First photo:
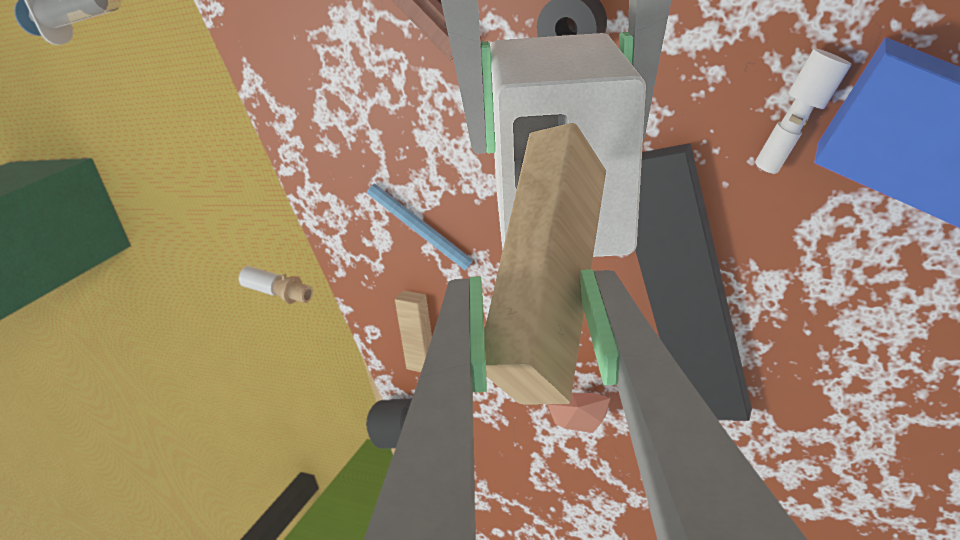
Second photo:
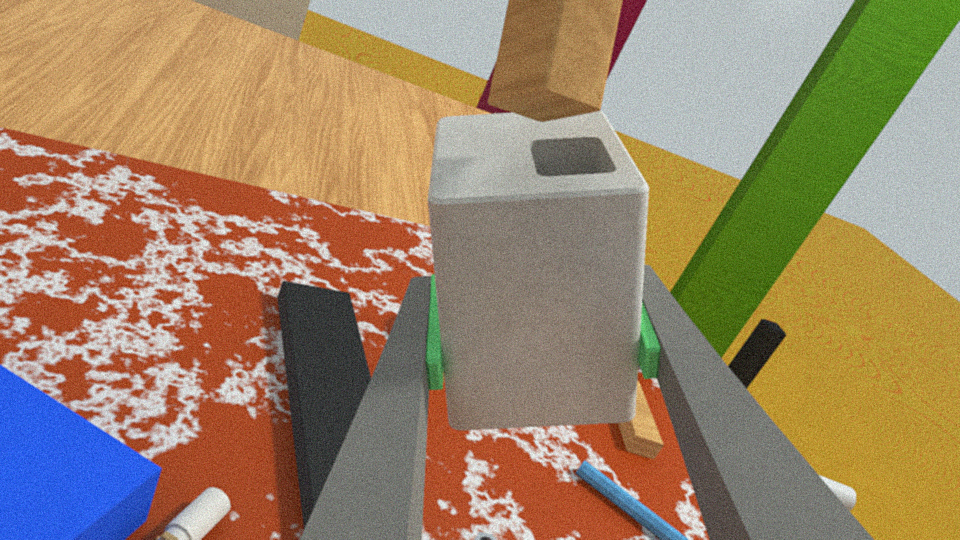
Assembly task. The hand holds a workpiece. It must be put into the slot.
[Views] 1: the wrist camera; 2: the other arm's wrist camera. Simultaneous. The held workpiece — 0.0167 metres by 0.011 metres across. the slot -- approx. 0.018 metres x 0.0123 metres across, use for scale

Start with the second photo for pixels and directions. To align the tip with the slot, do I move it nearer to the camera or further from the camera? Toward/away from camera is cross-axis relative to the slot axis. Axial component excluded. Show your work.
The second photo: tip at [541, 106], slot at [570, 155]
The first photo: tip at [568, 153], slot at [541, 154]
Let g be the gap along the axis, d the offset away from the second photo's camera, and s the offset to the right in the second photo
s ≈ -4.5 mm
In the second photo it looks 7.4 mm out along the axis: 0.94 g + 0.33 d + 0.01 s = 7.4
In the first photo it looks 1.3 mm out along the axis: 0.37 g + 0.88 d - 0.3 s = 1.3
Solving: g = 9.3 mm, d = -4.0 mm
Answer: Further
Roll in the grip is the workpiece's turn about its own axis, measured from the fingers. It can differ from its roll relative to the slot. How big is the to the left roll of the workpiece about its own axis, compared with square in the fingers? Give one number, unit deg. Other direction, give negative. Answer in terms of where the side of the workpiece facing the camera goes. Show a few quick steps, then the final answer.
Across its tip, its midline runs from [511, 96] to [570, 116]
Square in the fingers, that would run from [506, 99] to [577, 113]
So it's rolled about 29° to the right
Answer: -29
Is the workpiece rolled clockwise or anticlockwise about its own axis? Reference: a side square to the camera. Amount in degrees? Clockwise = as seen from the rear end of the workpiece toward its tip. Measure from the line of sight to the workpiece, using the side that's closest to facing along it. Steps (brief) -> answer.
Across its tip, its midline runs from [511, 96] to [570, 116]
Square to the camera, that would run from [506, 100] to [577, 113]
So it's rolled about 31° anticlockwise
Answer: 31 deg anticlockwise
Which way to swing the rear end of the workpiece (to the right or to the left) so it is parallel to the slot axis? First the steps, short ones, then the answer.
Tip at [541, 106]
10 mm back along its center line: [554, 42]
If it were straight, that would be at [540, 39]
The difference has a component of 13.4 px to the right
At about 6.74 px/mm, that's 13.4 / 6.74 = 2.0 mm
Its rear end leans asin(2.0 / 10) = 12° that way, so its tip points to the left
Answer: Left
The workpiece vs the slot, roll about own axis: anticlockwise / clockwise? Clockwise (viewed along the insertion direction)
Anticlockwise
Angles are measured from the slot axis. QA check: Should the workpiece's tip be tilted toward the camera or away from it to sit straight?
The tip should be tilted 31° away from the camera.
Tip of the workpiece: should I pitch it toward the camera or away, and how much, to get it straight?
Away, 31°
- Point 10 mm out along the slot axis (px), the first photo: [545, 171]
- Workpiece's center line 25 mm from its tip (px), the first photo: [549, 252]
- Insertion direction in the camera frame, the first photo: [-0.01, -0.50, 0.87]
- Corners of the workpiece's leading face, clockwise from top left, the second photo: [484, 103], [542, 87], [603, 110], [541, 122]
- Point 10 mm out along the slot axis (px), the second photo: [570, 93]
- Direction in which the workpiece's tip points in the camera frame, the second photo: [-0.20, 0.98, -0.02]
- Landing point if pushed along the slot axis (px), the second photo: [542, 164]
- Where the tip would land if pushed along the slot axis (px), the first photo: [563, 138]
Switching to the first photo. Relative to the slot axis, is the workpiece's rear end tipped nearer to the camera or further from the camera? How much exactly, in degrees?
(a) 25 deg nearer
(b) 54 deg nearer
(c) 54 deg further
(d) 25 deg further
d
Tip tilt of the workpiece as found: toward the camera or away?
As found, the tip is tilted 25° toward the camera.
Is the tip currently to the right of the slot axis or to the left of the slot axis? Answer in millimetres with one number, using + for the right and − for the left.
5.6
